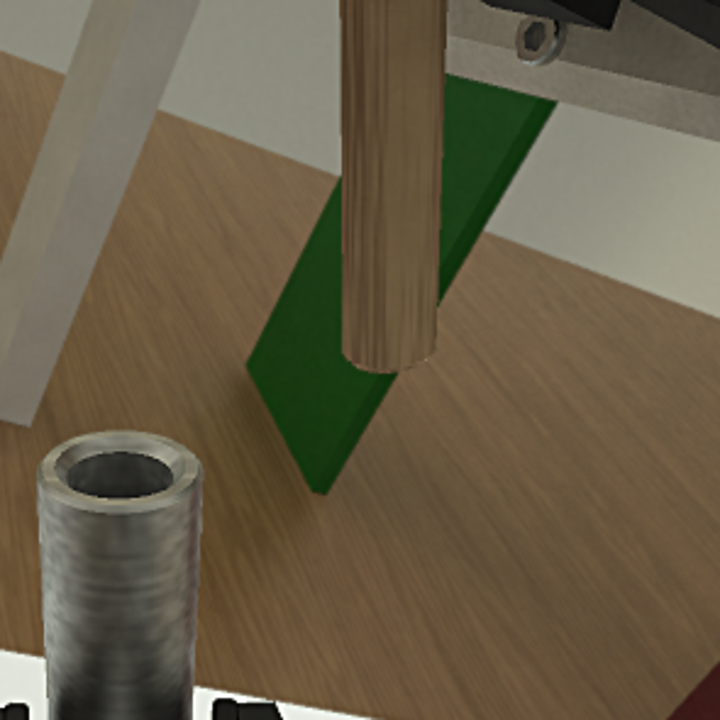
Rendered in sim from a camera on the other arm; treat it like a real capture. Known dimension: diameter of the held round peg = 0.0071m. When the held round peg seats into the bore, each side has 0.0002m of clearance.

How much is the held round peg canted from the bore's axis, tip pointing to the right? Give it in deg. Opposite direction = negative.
7
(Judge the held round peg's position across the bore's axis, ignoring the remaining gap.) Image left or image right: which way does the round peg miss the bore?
Image right
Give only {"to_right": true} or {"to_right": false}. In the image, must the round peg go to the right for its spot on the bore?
{"to_right": false}
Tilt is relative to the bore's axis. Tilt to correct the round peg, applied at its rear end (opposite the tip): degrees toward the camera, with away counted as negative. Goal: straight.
2°
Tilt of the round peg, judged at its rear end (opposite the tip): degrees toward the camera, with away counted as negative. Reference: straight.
-2°
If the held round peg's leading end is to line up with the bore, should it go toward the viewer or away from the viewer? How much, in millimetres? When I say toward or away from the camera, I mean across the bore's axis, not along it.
19.0 mm toward
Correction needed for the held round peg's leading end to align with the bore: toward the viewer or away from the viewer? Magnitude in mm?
19.0 mm toward
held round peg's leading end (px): x=389, y=359
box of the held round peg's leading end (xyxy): [353, 345, 425, 372]
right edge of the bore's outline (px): x=173, y=468
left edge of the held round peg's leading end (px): x=353, y=361
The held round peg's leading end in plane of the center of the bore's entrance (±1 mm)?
yes
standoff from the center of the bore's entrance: 0.5 mm
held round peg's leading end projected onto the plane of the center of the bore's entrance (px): x=388, y=365
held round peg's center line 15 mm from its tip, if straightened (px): x=416, y=160
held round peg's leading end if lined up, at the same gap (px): x=119, y=459
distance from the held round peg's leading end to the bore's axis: 27.1 mm
